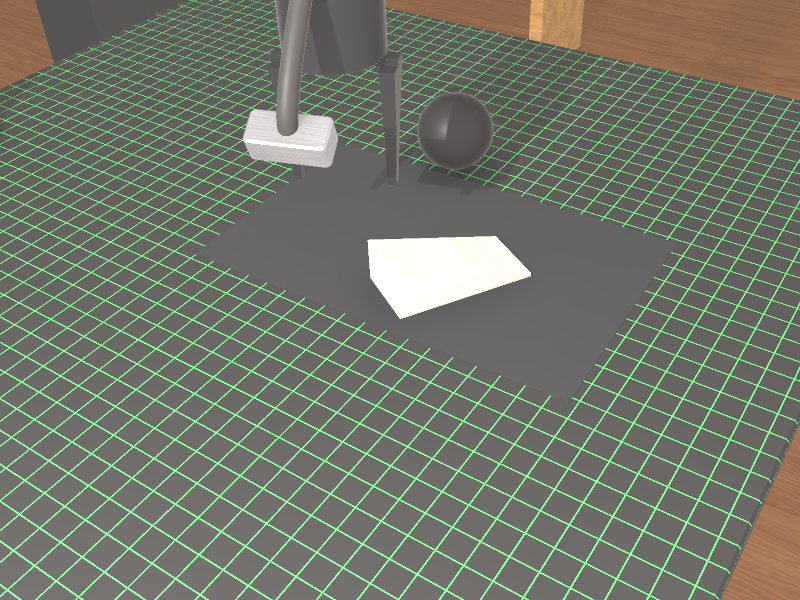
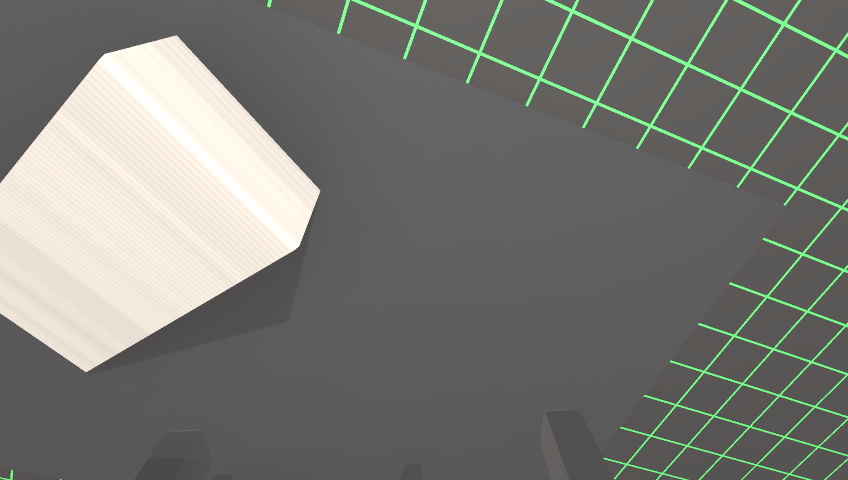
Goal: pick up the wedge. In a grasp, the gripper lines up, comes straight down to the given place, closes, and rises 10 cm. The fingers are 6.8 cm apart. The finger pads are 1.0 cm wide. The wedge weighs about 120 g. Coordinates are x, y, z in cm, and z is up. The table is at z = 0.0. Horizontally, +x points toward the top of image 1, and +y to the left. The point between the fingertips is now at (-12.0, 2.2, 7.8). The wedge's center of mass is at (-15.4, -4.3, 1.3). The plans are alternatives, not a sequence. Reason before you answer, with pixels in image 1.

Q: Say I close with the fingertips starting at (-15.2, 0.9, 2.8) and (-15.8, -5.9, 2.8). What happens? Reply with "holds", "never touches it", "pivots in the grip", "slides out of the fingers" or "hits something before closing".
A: Open fingertips: (365, 254) and (451, 256)
Their height above the table: 2.8 cm
Way in: clear.
The fingers overlap it by 0.9 cm from their tips.
They meet a corner or a slope.
That's too steep for friction to hold.
Answer: slides out of the fingers

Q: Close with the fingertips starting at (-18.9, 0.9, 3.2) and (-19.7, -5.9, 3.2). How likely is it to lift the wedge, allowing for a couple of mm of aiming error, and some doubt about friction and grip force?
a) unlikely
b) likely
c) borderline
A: Open fingertips: (363, 279) and (453, 283)
Their height above the table: 3.2 cm
Way in: clear.
The fingers overlap it by 0.5 cm from their tips.
They meet a corner or a slope.
That's too steep for friction to hold.
Answer: a

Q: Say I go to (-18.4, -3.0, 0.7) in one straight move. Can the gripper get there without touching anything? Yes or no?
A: Path of the gripper's tip: (346, 179) to (415, 300)
Height above the table: 7.8 cm to 0.7 cm
After 7.9 cm, a finger hits the wedge at (439, 273).
Answer: No
